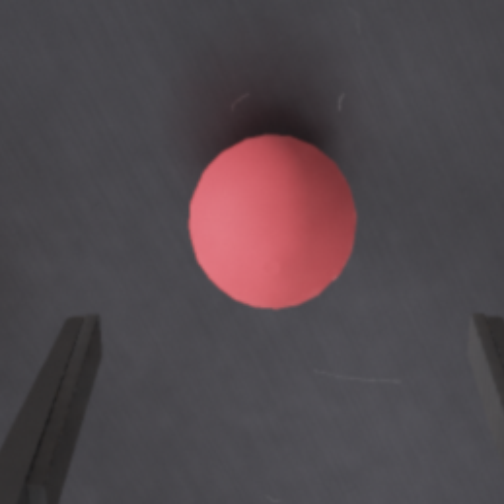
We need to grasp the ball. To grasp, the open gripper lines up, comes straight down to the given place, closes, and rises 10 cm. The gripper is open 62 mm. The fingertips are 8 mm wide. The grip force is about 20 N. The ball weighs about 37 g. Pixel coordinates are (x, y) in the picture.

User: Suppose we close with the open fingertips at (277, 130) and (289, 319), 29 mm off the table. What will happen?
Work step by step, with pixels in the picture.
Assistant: Way in: clear.
The fingers overlap it by 20 mm from their tips.
Width at the pads: 47 mm
Once gripped, the pads press on it about 10° from head-on.
Weight: about 37 g
Center of mass: (273, 219), 3 mm horizontally from the middle of where it's gripped
The pads can hold that.
Answer: It's held firmly, and lifts cleanly.
